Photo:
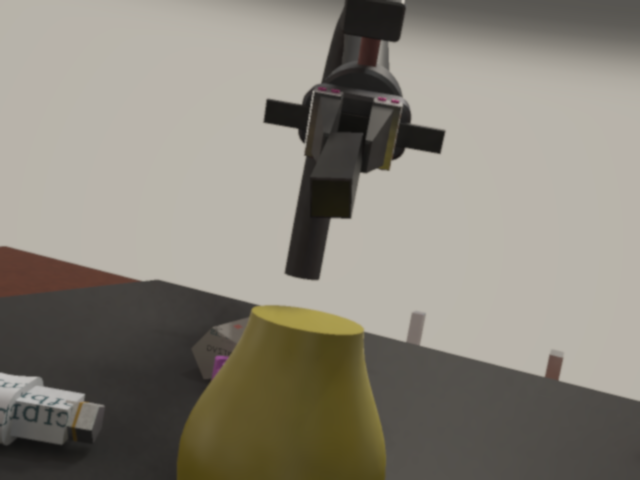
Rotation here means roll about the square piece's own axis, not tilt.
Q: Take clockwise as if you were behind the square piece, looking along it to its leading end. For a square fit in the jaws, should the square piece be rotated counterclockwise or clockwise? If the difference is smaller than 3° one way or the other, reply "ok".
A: Counterclockwise
